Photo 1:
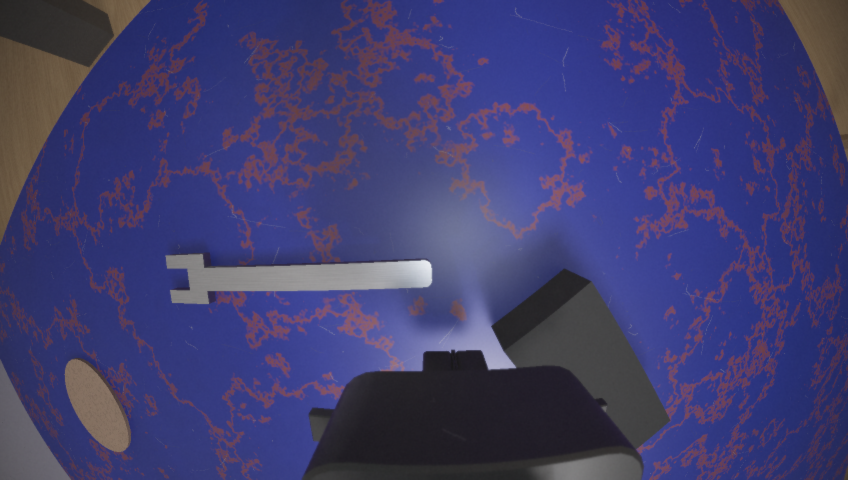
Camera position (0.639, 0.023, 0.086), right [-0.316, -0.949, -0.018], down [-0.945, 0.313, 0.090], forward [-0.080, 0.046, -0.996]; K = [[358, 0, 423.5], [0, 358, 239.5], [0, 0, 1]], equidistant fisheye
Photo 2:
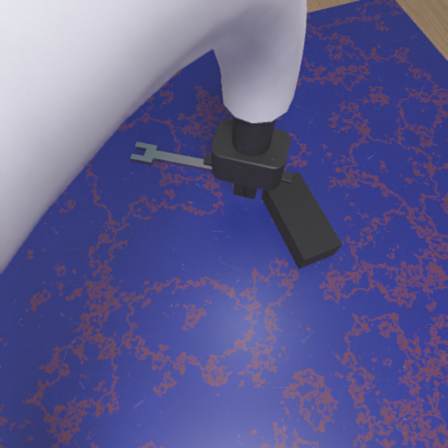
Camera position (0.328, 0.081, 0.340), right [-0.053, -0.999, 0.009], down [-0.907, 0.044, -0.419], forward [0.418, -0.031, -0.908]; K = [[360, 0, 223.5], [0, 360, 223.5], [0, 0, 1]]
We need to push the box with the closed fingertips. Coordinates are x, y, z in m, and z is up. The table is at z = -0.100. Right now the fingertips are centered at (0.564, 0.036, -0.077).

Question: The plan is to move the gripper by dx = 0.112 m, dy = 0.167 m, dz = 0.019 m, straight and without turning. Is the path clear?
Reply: Yes

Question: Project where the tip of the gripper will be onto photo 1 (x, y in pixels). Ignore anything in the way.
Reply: (109, 254)

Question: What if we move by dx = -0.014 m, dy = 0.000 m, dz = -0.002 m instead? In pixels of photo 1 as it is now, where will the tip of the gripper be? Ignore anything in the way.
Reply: (460, 384)

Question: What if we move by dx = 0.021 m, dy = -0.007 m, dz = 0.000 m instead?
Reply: (453, 320)
